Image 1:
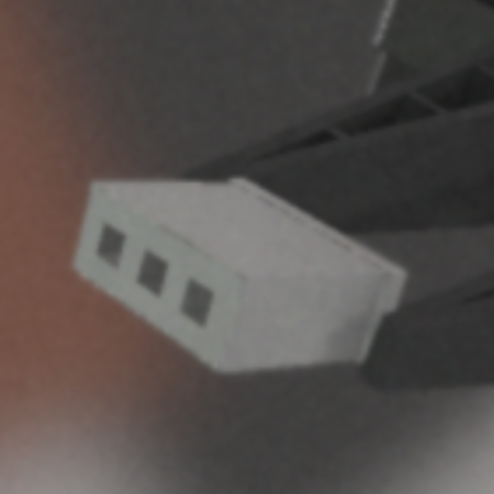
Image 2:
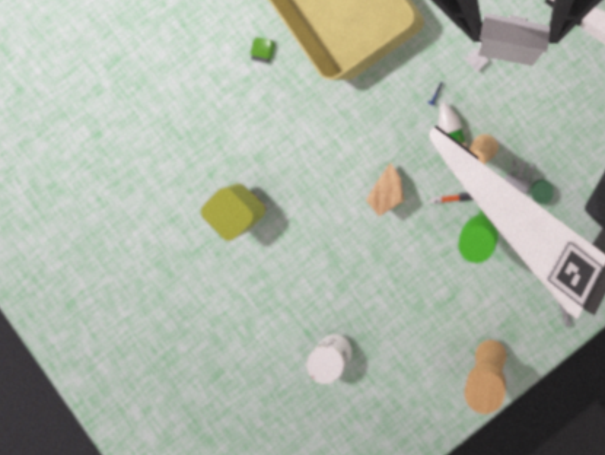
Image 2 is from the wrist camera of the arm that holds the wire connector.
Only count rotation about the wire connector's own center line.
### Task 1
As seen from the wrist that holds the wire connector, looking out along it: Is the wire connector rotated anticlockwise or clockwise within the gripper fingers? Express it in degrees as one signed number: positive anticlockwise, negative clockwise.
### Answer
-7
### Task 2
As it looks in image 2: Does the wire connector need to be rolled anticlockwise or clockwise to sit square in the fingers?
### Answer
Anticlockwise
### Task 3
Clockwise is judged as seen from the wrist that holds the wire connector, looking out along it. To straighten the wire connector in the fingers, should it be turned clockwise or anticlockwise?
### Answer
Anticlockwise
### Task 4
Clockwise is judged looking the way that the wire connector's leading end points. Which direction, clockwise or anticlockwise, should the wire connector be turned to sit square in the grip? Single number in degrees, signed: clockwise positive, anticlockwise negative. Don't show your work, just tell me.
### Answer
-7
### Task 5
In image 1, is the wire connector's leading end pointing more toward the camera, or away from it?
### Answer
Toward
